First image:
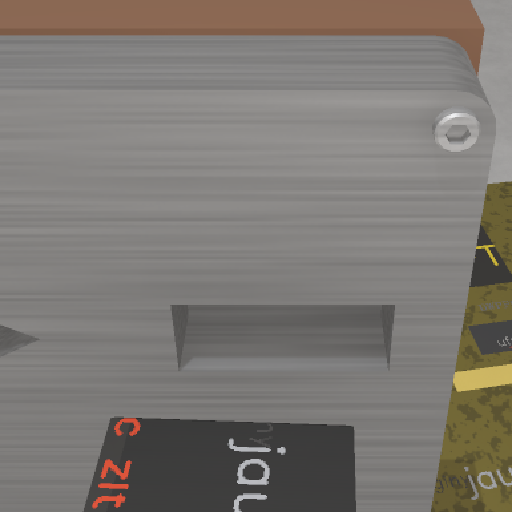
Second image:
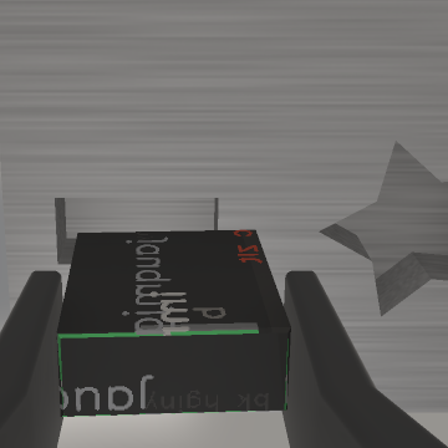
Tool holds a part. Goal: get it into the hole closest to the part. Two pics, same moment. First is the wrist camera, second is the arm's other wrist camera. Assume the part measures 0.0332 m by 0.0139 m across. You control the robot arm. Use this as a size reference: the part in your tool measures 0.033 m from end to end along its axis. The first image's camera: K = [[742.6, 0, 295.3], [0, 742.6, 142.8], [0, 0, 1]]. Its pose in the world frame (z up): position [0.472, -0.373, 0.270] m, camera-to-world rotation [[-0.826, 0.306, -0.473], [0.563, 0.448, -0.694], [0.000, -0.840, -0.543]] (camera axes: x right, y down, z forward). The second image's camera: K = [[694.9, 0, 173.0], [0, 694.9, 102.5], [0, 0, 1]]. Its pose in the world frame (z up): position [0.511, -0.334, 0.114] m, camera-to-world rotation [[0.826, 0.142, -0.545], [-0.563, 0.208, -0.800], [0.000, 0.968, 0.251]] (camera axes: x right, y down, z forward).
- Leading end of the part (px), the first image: (234, 450)
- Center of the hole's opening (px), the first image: (283, 339)
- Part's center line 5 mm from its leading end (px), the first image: (230, 482)
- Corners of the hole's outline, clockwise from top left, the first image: (170, 304), (395, 304), (388, 372), (179, 372)
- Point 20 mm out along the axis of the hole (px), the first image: (281, 449)
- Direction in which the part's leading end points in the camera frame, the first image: [0.04, -0.54, 0.84]
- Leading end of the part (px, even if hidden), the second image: (167, 263)
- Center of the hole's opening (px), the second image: (137, 231)
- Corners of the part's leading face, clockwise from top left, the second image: (80, 234), (252, 231), (250, 292), (83, 295)
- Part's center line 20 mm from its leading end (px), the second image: (171, 322)
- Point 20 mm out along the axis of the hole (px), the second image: (131, 277)
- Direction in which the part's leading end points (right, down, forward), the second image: [-0.04, -0.25, 0.97]
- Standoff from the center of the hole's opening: 18.6 mm
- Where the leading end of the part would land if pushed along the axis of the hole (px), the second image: (167, 222)
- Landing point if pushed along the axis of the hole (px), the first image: (242, 348)
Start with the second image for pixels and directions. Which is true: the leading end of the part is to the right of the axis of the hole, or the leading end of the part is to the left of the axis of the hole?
Right
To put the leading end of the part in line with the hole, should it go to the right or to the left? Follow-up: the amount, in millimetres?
6.5 mm left
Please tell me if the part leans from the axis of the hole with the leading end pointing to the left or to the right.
Left
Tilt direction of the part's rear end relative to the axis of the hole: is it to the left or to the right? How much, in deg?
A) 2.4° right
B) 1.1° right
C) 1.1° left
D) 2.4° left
A
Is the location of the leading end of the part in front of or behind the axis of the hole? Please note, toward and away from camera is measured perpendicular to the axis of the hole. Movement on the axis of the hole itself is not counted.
In front
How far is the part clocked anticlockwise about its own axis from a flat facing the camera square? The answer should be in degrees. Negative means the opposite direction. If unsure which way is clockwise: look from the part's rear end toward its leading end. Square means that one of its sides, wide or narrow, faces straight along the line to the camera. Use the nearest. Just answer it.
-3.5
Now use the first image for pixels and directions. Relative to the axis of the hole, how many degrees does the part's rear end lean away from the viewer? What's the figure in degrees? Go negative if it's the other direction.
0.0
